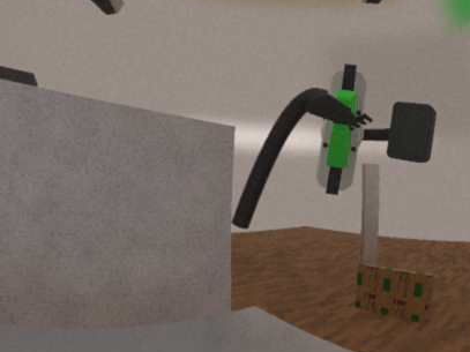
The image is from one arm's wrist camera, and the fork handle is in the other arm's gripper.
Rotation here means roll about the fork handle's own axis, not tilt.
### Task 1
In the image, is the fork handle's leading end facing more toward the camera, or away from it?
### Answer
Toward

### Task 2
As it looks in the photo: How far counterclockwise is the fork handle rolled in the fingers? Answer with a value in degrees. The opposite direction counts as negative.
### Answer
31.2
